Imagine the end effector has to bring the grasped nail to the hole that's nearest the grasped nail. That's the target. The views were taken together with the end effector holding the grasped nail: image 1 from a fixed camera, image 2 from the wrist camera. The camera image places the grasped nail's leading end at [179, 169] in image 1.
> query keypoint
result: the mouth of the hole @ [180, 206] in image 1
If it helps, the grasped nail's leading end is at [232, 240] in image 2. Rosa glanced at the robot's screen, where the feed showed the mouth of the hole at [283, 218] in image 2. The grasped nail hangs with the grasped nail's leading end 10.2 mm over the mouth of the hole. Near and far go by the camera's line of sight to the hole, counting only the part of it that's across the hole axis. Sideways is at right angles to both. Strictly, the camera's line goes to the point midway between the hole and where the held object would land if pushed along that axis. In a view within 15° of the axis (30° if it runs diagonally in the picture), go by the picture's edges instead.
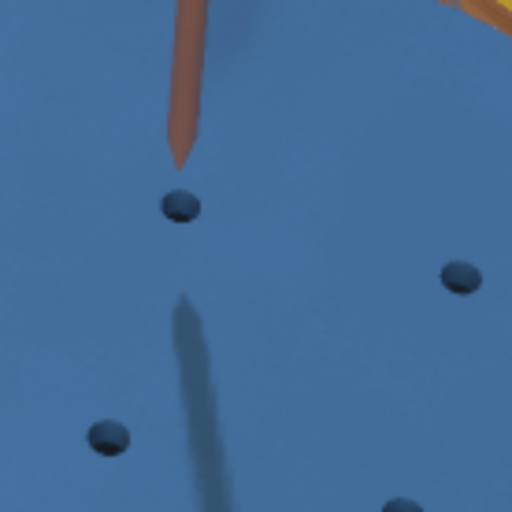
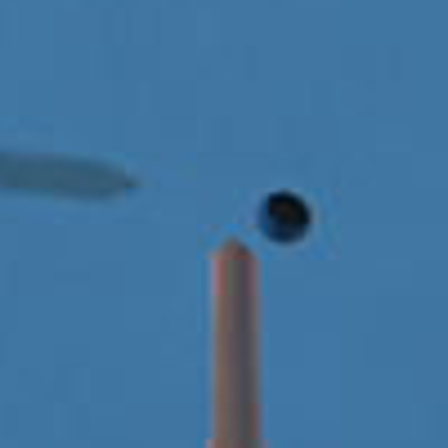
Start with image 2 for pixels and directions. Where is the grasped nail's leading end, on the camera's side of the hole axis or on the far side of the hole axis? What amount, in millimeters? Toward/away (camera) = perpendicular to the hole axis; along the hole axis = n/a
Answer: 0 mm

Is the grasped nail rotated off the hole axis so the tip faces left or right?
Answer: Left

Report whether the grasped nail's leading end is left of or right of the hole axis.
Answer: Left

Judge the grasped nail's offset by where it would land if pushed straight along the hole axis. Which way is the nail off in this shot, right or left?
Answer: It's off to the left.
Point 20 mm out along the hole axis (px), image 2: [239, 306]
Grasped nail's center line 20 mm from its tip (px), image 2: [234, 339]
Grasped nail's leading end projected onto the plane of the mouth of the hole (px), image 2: [255, 198]
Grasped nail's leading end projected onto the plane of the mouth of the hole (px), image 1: [171, 224]

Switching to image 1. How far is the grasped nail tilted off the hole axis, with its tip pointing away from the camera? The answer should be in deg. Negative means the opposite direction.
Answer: -10.6
